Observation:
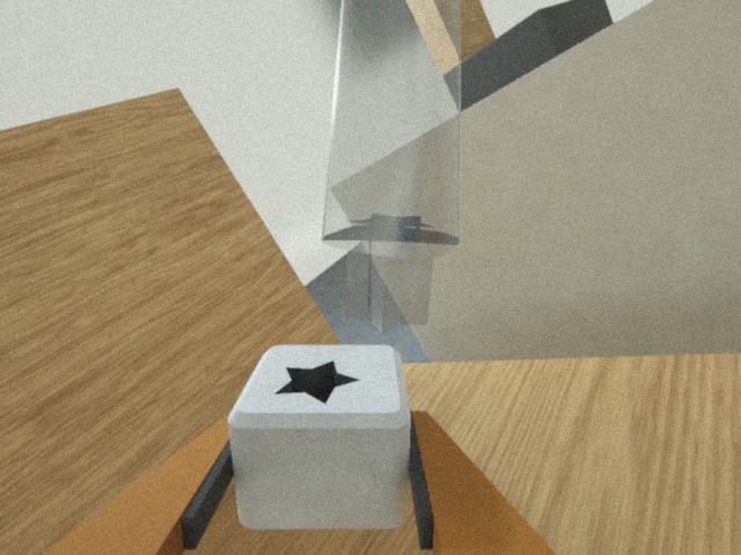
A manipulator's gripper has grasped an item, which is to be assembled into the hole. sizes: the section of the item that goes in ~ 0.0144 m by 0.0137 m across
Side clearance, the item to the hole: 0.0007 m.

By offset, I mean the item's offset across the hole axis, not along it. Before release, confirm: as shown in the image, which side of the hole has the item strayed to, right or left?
Right
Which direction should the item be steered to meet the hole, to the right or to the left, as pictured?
It should be steered to the left.
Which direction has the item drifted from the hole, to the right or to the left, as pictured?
It has drifted to the right.
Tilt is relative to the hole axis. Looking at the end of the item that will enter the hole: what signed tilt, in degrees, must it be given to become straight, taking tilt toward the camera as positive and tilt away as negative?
4°
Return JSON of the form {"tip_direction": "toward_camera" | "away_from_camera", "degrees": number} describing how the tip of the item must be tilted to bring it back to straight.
{"tip_direction": "toward_camera", "degrees": 4}
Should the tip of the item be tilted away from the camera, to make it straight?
No
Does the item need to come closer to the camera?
No.
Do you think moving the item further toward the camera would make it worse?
Yes
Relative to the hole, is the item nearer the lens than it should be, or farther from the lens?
Nearer
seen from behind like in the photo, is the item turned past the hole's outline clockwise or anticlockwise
clockwise
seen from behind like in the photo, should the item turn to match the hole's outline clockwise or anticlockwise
anticlockwise
